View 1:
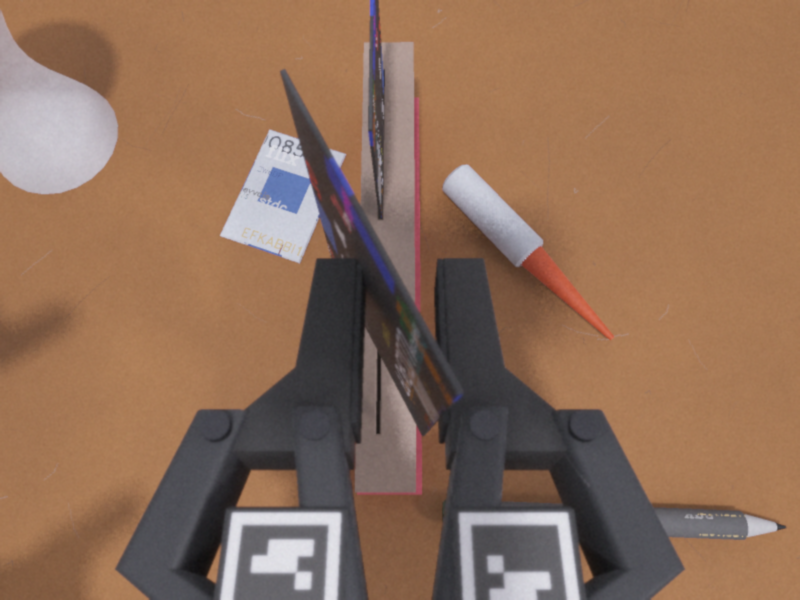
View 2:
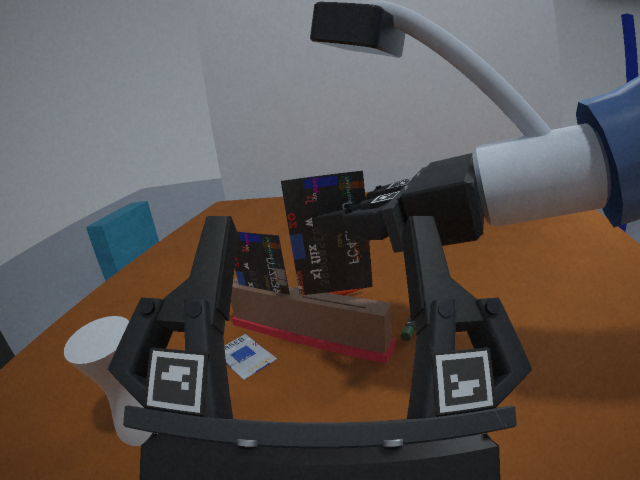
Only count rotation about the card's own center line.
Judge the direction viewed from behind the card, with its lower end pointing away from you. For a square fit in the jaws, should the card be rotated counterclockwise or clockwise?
Clockwise

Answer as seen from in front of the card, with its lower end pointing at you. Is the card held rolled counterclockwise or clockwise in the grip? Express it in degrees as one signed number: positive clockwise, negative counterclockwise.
28

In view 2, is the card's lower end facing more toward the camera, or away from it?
Away
